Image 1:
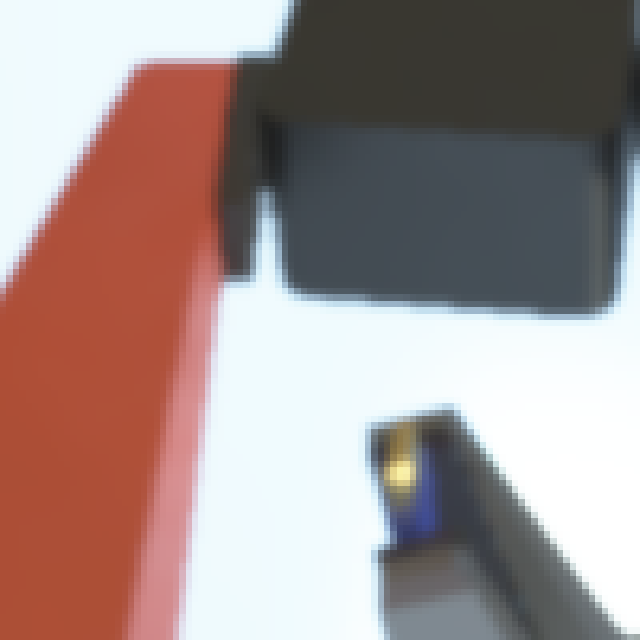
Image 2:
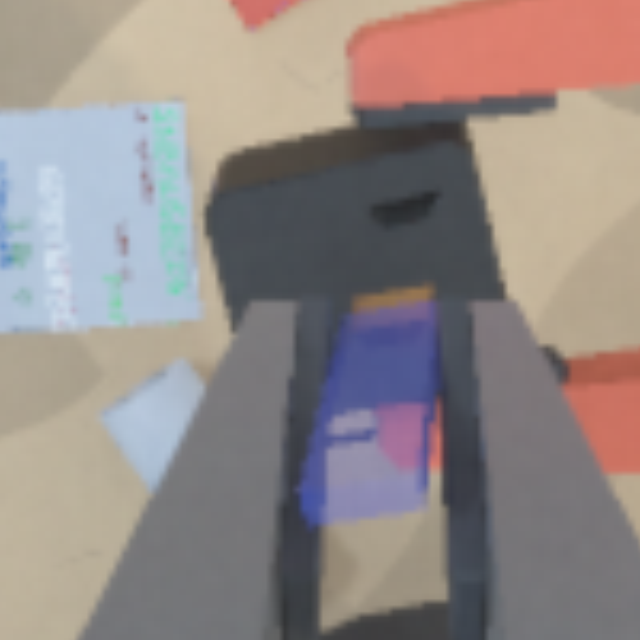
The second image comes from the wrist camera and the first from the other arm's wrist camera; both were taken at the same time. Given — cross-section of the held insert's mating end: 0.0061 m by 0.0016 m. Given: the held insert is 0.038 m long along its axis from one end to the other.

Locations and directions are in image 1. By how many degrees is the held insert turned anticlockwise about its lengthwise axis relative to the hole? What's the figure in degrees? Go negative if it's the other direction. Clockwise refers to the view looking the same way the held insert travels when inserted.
-2

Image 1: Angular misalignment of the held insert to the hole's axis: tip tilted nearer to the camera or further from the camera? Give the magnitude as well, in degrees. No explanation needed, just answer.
Nearer, 4 degrees

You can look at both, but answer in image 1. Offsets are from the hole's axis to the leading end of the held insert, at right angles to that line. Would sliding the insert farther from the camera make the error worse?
Yes

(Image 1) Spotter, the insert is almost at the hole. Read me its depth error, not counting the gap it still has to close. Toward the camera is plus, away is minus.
-1.0 mm
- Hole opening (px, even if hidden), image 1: (368, 235)
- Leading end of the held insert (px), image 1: (402, 441)
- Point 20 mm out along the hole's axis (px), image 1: (385, 431)
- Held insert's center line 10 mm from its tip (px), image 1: (410, 521)
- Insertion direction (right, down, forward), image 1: [-0.05, -0.78, -0.62]
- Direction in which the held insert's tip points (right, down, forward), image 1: [-0.06, -0.74, -0.67]
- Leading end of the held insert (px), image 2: (396, 300)
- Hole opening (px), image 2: (403, 211)
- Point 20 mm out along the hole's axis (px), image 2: (407, 277)
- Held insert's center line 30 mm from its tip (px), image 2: (370, 449)
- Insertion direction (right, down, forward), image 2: [-0.01, -0.13, 0.99]
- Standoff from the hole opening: 22.3 mm
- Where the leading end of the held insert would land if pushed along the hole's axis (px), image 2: (392, 224)
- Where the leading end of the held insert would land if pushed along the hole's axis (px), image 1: (385, 224)
